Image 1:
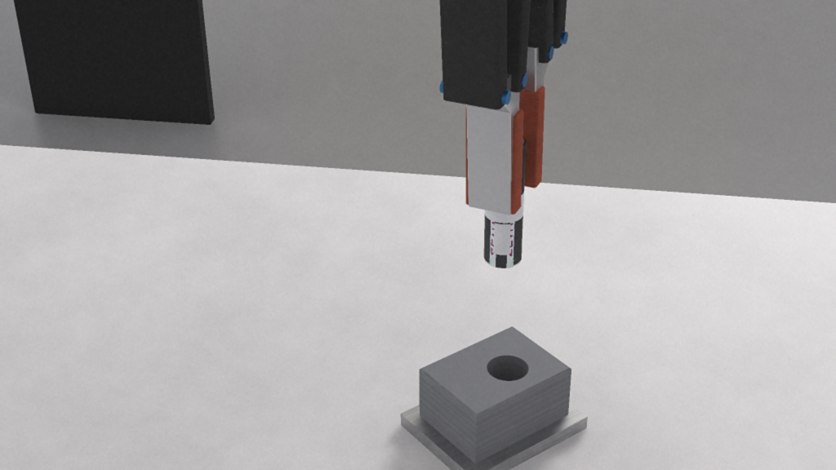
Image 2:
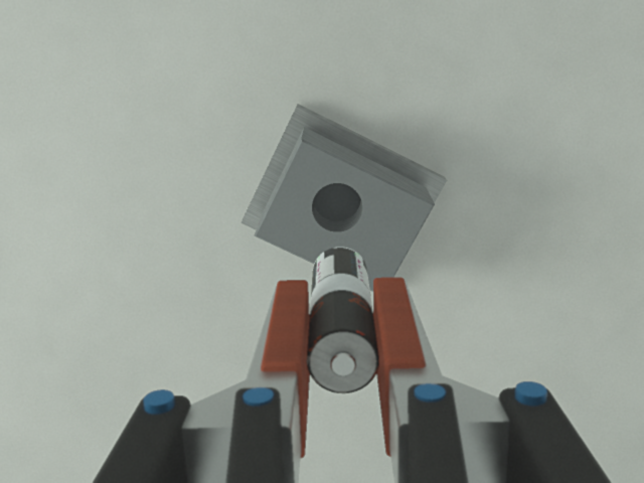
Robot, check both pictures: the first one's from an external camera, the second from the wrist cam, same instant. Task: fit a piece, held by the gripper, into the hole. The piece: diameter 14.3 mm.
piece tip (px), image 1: [502, 258]
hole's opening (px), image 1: [507, 367]
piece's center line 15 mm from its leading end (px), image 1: [503, 224]
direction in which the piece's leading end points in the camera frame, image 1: [0.01, 0.85, 0.52]
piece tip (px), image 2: [339, 272]
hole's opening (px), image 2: [337, 207]
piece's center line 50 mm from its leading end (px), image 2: [343, 362]
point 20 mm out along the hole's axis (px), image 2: [337, 225]
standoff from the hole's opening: 51 mm
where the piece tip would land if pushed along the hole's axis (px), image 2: [338, 218]
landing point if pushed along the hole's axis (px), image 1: [499, 366]
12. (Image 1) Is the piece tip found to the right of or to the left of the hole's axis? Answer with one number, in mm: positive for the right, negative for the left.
-3
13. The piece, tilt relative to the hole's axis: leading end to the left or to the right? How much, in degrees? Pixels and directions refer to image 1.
right, 0.2°
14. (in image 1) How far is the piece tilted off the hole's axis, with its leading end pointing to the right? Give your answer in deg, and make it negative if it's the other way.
0.2
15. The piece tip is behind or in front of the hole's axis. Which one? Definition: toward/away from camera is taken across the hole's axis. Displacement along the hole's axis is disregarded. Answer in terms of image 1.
behind
